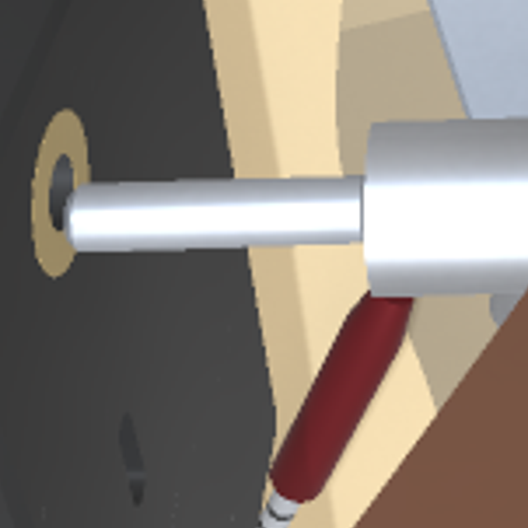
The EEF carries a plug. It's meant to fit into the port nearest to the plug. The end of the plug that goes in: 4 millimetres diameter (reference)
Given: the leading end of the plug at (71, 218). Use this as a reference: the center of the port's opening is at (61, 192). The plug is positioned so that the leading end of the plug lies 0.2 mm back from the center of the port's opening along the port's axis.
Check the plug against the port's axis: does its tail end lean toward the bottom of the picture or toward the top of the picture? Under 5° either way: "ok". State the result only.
ok
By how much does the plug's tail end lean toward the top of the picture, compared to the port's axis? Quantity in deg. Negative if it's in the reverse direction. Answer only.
2
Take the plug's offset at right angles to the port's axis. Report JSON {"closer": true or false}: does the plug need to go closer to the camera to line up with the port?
{"closer": true}
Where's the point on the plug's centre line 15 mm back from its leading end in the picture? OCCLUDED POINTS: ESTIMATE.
(323, 210)
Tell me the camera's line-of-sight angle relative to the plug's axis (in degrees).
73
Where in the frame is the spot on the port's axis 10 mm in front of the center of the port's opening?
(231, 192)
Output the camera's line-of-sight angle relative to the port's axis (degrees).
72
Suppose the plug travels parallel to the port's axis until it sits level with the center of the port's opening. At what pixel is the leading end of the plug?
(67, 218)
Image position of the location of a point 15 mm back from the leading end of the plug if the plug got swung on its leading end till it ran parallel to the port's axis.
(322, 218)
